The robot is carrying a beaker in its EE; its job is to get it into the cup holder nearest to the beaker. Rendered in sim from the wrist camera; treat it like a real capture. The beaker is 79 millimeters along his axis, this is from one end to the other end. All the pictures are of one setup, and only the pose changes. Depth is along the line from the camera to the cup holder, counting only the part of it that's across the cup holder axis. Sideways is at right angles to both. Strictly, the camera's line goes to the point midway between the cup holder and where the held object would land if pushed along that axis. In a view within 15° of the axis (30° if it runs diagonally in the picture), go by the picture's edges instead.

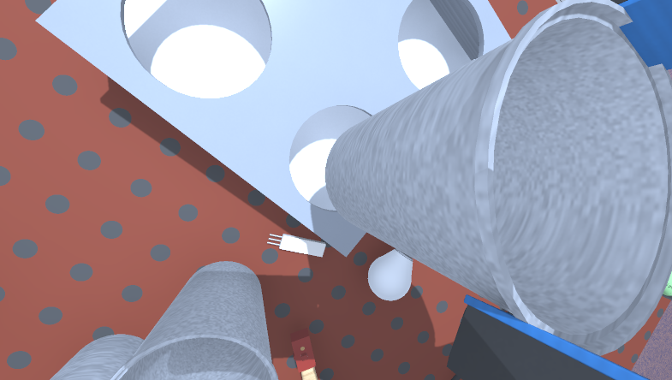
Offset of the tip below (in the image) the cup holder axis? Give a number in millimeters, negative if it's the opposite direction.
+1

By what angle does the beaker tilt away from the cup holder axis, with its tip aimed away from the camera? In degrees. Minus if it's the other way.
-1

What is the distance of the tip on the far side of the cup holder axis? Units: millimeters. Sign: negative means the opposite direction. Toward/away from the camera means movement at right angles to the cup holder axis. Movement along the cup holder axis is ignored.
+3

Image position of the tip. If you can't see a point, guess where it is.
[375, 175]

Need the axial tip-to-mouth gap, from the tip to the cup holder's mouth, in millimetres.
34 mm

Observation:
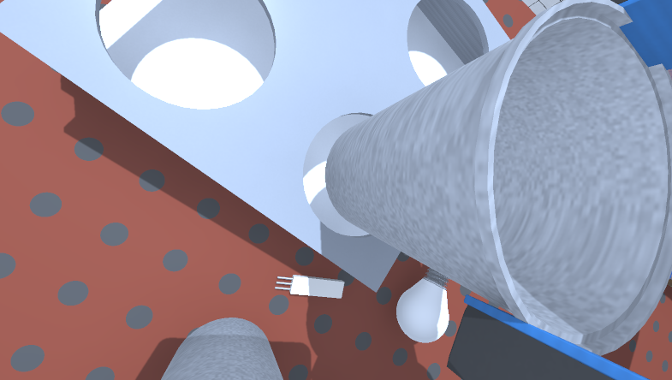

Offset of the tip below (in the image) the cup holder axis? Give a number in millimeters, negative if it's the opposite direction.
0

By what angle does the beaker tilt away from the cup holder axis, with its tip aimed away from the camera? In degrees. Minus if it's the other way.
0

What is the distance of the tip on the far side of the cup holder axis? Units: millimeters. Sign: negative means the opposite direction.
0

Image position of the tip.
[375, 175]

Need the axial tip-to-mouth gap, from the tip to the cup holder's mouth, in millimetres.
10 mm

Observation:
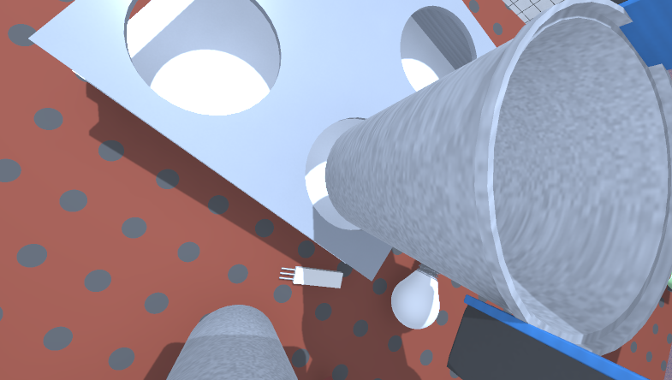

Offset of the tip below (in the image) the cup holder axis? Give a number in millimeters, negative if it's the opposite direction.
0

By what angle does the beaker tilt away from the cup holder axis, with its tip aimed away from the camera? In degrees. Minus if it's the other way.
0

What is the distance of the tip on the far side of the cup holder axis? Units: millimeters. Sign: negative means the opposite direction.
-4

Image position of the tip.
[375, 175]

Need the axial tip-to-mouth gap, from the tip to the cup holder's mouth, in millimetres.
23 mm

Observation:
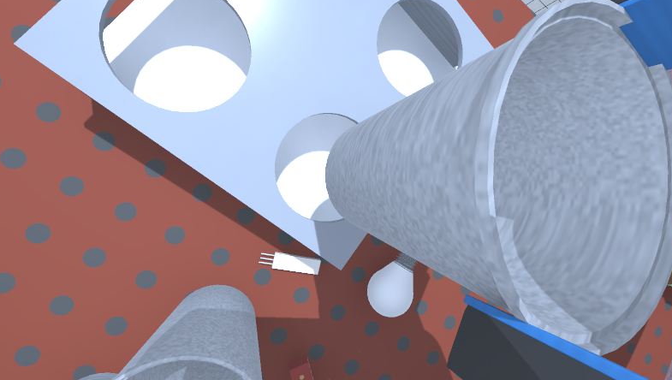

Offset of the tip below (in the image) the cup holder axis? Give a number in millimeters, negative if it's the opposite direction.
0

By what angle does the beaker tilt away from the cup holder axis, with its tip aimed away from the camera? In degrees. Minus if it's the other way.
-4

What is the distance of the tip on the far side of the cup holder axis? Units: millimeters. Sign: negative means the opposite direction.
+9

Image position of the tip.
[375, 175]

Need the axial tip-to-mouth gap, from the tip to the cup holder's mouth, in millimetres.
32 mm

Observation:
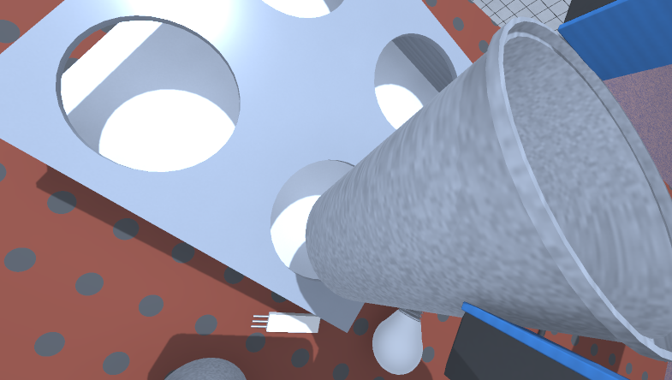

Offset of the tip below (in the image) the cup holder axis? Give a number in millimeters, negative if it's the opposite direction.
+3

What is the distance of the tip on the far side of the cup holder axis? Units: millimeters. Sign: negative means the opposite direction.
+3

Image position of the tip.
[358, 238]

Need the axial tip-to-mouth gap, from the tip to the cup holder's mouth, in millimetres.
24 mm

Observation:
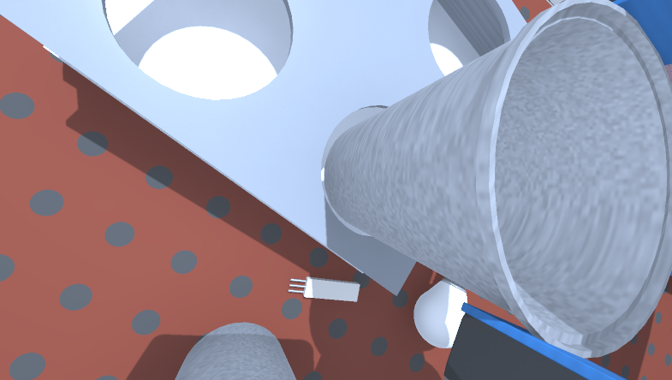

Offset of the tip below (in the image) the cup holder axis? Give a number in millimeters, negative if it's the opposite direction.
+2

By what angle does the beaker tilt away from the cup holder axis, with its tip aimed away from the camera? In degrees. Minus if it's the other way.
0

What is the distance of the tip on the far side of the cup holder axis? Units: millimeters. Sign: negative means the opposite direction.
-5

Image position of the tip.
[374, 176]

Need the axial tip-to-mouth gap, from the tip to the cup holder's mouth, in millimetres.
0 mm

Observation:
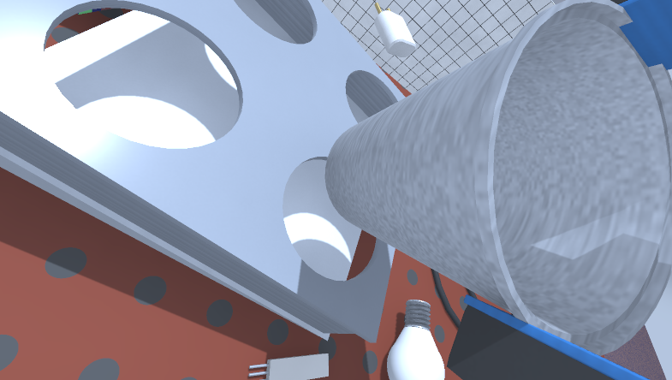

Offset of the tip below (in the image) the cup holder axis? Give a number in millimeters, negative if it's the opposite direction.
-9

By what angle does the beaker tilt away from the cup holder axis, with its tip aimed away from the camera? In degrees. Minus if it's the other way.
+25

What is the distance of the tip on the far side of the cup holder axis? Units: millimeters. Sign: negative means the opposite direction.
+7

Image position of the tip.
[375, 175]

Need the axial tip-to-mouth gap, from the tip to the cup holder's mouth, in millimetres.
22 mm

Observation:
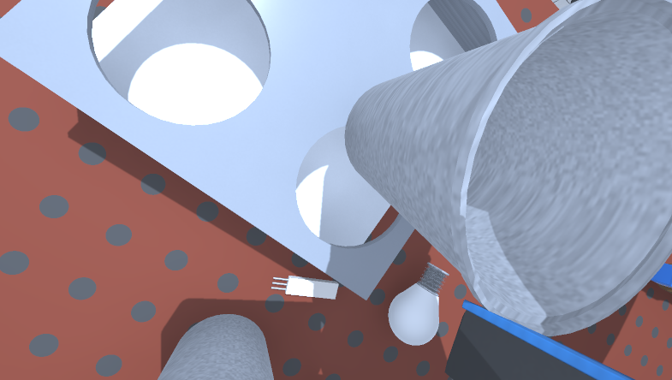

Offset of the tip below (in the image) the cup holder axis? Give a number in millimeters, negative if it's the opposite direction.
-24

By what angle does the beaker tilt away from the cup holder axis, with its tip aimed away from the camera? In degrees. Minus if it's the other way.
+3

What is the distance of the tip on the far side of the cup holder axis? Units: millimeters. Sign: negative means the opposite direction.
+9

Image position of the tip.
[395, 135]

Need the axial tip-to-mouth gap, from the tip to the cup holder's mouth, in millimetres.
11 mm
